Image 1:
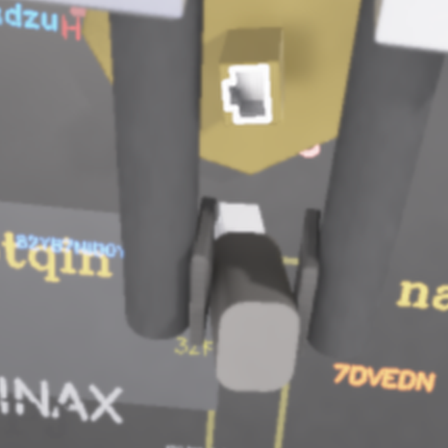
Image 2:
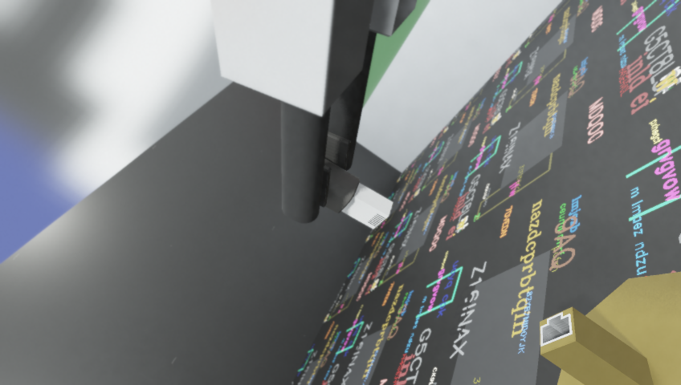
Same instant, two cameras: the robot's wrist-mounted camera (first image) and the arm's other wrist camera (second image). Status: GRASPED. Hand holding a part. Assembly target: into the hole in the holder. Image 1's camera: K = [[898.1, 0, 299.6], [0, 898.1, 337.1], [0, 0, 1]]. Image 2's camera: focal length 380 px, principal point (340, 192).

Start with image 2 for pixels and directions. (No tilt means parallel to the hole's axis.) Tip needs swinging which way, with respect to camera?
Toward the camera.
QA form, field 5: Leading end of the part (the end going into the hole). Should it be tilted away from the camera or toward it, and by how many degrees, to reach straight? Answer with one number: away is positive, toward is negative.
-7°
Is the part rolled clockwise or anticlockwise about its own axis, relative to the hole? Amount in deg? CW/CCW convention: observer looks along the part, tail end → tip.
Clockwise, 9 deg
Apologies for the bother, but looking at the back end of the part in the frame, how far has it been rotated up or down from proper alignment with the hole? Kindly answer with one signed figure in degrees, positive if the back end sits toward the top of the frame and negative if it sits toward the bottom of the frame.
-5°
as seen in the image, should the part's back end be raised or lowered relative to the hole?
it should be raised.
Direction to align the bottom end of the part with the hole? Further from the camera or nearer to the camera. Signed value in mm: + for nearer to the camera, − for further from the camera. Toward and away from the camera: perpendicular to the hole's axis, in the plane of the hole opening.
0
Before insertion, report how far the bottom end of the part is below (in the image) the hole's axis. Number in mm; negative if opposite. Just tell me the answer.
1
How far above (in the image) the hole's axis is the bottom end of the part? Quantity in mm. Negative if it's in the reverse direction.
-1
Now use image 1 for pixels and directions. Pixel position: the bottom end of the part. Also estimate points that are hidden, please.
(236, 233)
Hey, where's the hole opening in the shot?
(250, 94)
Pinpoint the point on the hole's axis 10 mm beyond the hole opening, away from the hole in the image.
(248, 107)
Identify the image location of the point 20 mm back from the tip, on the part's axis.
(245, 285)
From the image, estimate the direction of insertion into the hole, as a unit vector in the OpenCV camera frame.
[0.00, -0.54, 0.84]
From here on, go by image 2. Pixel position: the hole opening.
(555, 330)
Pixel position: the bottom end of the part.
(383, 216)
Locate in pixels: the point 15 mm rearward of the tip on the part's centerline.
(349, 196)
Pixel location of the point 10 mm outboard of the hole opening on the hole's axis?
(534, 315)
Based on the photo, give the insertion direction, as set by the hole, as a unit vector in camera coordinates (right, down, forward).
[0.82, 0.57, 0.03]
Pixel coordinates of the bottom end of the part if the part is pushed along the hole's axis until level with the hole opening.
(554, 333)
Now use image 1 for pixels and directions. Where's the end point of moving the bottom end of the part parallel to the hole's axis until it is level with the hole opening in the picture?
(256, 97)
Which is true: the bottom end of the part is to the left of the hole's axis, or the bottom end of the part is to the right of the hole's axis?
Right
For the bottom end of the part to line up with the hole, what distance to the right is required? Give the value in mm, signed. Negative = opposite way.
-1
